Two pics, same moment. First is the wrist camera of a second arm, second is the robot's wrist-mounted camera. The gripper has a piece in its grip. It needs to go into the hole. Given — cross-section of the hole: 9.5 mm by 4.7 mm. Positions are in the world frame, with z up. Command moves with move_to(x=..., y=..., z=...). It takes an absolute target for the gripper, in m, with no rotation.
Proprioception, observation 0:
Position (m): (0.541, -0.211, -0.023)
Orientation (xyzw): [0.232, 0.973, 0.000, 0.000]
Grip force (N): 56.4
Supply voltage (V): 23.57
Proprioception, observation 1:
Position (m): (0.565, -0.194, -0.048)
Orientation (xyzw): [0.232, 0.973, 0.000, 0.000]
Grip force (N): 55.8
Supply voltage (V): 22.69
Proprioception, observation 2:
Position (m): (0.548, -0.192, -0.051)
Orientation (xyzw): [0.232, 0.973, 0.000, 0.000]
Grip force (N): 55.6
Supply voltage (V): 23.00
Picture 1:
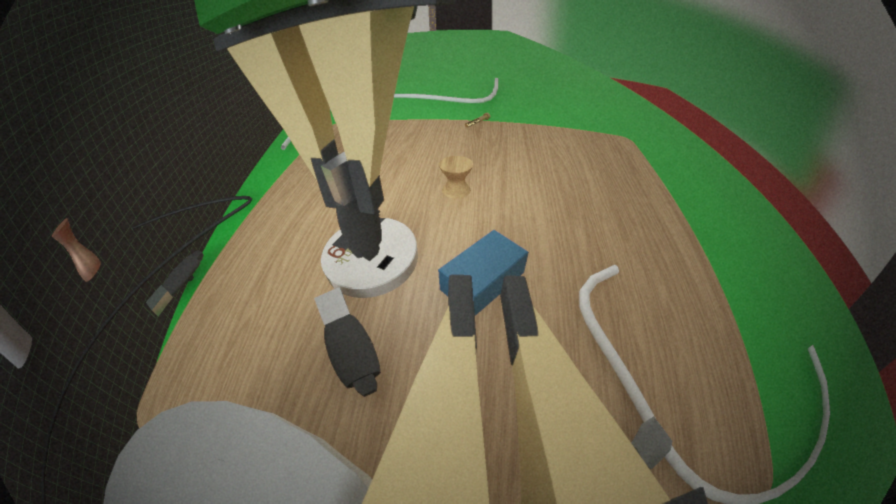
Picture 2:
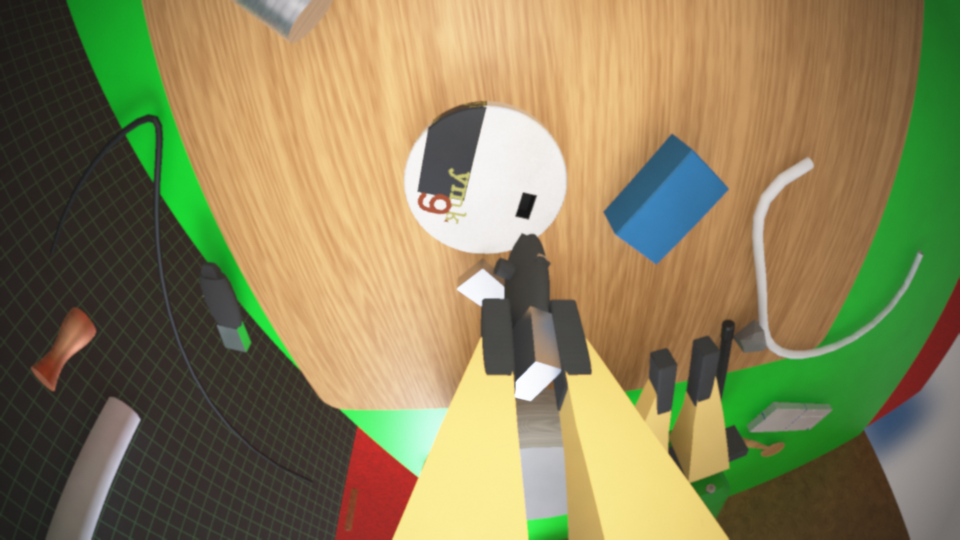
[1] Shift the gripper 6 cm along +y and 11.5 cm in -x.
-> move_to(x=0.433, y=-0.132, z=-0.051)

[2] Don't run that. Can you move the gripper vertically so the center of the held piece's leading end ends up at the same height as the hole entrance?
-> move_to(x=0.548, y=-0.192, z=-0.062)
